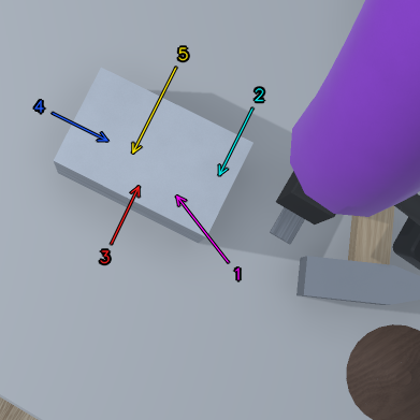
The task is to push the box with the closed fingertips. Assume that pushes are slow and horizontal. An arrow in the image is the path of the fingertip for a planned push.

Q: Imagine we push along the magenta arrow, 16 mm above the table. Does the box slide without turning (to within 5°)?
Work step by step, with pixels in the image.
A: The push goes from [228, 262] to [177, 196].
In the image, it goes mostly up.
The center of mass is at [151, 158]. Projected to the push's height, it's at [150, 162].
The push's line passes through the center of mass.
Pushing up, through the center of mass, slides it with almost no turn.
Answer: Yes.
